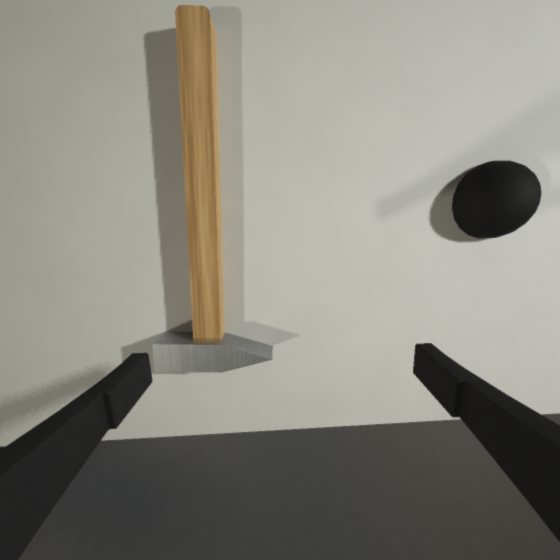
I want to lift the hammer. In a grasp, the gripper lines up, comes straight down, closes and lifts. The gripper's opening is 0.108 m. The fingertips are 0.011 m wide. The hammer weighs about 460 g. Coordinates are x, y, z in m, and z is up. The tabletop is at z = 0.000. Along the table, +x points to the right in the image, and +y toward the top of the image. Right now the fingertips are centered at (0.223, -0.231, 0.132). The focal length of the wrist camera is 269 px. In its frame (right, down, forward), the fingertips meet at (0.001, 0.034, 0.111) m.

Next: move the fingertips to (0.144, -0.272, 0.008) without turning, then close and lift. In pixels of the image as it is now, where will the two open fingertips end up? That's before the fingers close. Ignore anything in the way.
(131, 334) and (252, 330)

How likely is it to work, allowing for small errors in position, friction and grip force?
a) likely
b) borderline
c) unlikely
a
